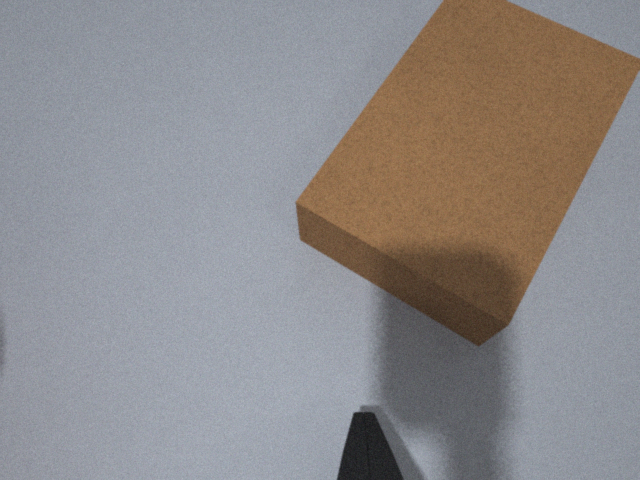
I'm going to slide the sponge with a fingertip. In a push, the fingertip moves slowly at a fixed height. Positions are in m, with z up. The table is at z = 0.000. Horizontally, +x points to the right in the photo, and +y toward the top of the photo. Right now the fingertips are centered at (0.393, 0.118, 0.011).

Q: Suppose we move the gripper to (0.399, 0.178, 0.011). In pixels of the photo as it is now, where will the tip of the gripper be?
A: (376, 215)

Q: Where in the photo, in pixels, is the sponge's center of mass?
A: (468, 152)

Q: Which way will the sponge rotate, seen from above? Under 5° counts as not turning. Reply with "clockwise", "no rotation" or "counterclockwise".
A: clockwise

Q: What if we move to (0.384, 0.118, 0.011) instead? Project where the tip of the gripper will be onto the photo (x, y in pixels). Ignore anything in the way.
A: (328, 423)
